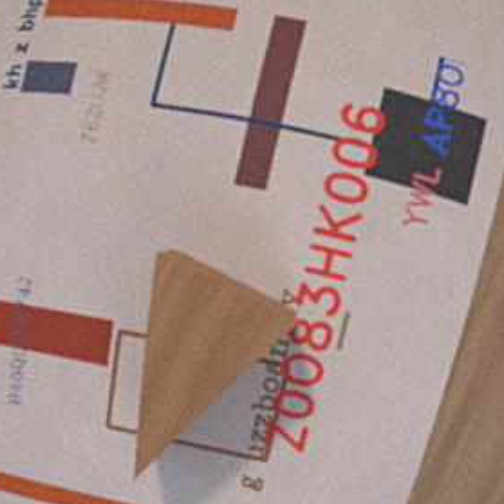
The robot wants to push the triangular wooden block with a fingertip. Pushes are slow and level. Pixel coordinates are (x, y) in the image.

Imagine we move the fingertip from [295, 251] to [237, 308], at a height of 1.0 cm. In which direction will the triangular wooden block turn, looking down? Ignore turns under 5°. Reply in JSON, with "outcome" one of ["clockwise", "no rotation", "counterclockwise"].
{"outcome": "no rotation"}
